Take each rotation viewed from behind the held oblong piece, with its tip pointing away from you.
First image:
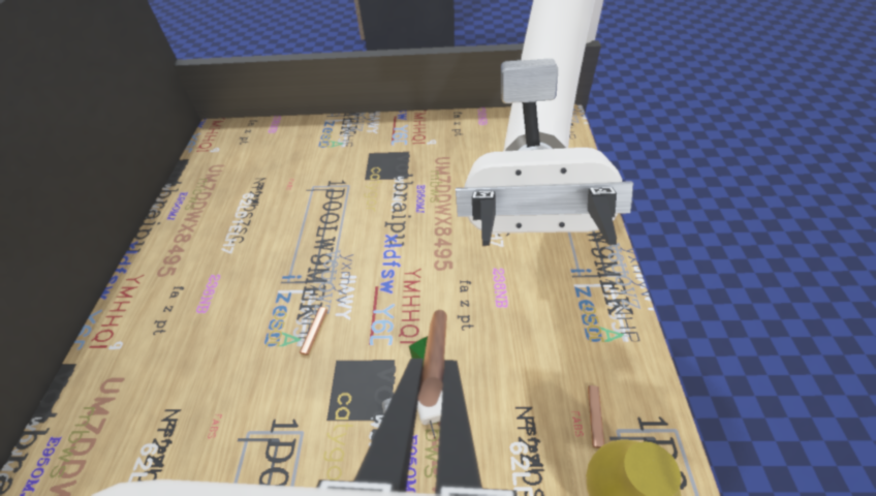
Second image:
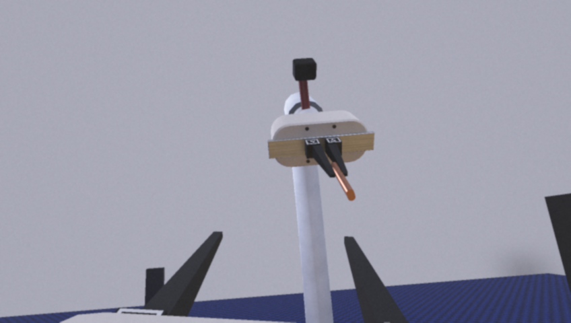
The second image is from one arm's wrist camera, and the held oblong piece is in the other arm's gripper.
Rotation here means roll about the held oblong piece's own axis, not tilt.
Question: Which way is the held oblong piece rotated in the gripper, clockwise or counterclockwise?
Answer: clockwise
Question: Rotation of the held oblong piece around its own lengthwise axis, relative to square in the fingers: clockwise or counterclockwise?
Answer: clockwise
